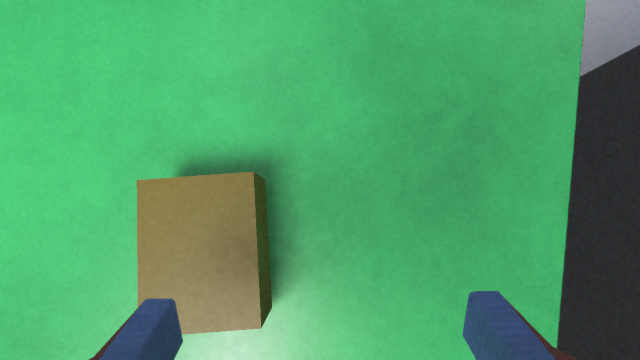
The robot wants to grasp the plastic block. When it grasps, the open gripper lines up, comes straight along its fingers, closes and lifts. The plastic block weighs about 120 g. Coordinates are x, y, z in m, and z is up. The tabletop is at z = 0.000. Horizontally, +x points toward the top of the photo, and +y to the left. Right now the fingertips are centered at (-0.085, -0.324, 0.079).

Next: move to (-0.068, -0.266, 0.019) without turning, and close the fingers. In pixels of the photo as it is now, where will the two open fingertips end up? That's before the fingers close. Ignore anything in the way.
(119, 247) and (295, 243)

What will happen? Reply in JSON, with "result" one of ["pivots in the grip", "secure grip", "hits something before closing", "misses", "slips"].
{"result": "secure grip"}
